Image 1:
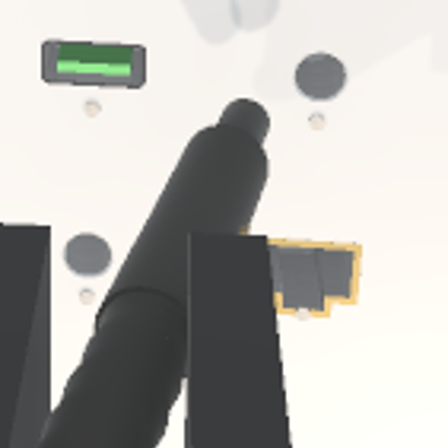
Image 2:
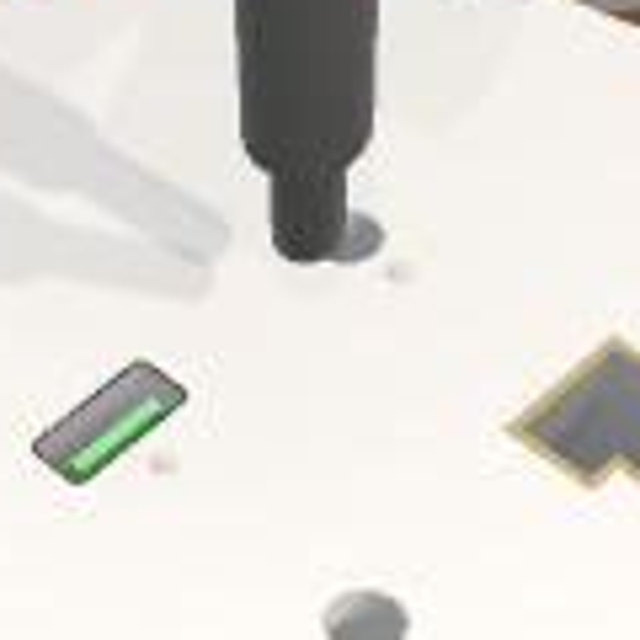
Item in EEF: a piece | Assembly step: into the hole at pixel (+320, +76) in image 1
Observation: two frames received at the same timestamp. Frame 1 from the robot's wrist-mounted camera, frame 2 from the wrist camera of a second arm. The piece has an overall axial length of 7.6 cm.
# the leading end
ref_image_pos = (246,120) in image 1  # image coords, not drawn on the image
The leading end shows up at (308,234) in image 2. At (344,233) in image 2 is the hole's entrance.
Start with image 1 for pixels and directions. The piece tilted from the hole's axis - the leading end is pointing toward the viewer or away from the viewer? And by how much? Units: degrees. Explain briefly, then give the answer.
Leading end at (246,120)
50 mm back along its center line: (149,332)
If it were straight, that would be at (270,354)
The difference has a component of 28.8 px toward the viewer
At about 10.09 px/mm, that's 28.8 / 10.09 = 2.9 mm
Its tail end leans asin(2.9 / 50) = 3° that way, so its leading end points away from the viewer
Answer: away, 3°
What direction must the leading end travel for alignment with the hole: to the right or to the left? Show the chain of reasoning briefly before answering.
Leading end at (246,120), hole at (320,76)
Gap along the axis ≈ 8.8 mm
Pushed straight in, it lands at (243,91)
Its miss has a component of 78.8 px to the left
Scale that way ≈ 7.99 px/mm
Offset = 78.8 / 7.99 = 9.9 mm
Answer: right
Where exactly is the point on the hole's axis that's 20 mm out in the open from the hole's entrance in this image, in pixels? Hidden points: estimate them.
(337,144)
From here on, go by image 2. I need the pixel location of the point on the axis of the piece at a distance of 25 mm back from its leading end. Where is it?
(306,14)
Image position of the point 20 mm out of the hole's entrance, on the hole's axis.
(387,43)
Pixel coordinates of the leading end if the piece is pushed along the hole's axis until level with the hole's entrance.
(292,310)
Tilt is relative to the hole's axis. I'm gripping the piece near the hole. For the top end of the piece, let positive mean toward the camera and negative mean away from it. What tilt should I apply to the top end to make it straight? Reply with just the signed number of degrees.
-10
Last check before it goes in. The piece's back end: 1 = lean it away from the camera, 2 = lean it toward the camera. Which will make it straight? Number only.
1
